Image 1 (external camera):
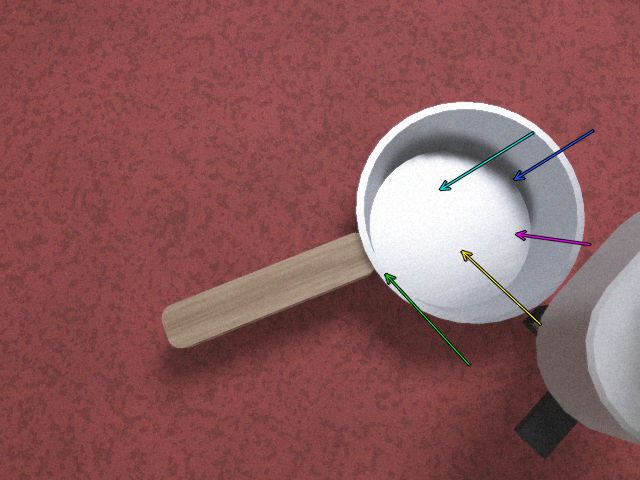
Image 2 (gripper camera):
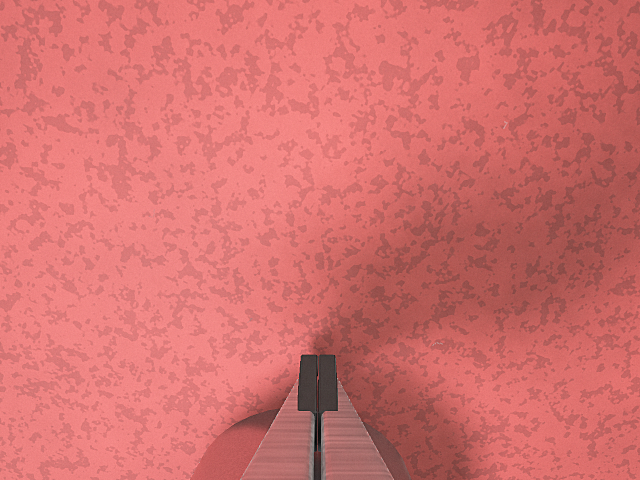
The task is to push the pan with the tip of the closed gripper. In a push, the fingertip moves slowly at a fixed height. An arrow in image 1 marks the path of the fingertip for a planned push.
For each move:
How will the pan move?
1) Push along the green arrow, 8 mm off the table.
It slides, and turns clockwise by about 30° (seen from above).
